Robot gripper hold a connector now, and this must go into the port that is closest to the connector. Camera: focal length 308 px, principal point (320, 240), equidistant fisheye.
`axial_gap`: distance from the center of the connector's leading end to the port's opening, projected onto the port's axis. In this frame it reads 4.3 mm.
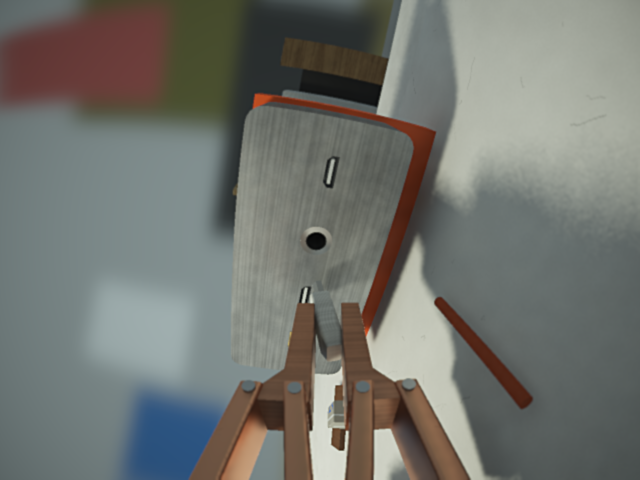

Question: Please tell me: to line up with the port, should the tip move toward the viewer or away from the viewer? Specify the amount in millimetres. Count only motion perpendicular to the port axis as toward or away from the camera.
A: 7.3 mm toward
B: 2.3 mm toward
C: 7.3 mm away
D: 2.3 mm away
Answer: C

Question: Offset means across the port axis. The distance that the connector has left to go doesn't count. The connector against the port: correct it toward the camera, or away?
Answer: away

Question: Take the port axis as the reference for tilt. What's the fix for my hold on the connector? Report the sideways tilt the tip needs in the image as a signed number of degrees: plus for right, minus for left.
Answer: 9°

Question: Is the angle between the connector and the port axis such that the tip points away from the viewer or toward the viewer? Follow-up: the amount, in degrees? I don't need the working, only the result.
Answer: 5 degrees toward

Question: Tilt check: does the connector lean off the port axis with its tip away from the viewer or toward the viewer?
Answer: toward

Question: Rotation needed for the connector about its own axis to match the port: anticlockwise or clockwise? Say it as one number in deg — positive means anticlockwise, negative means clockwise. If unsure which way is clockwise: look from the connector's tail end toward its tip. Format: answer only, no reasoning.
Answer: -12

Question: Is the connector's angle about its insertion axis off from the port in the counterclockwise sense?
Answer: Yes.

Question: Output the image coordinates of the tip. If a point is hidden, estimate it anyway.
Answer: (316, 290)

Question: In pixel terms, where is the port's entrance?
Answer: (304, 296)

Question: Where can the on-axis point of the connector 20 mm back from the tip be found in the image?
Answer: (324, 319)

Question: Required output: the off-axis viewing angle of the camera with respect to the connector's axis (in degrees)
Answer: 44

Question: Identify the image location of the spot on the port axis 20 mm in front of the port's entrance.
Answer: (304, 322)

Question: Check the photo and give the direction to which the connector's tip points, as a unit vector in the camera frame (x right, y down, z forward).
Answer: [-0.19, -0.54, 0.82]

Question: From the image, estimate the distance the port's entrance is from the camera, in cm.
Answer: 16.6 cm

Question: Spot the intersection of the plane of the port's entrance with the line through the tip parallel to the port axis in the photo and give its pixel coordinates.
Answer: (316, 285)
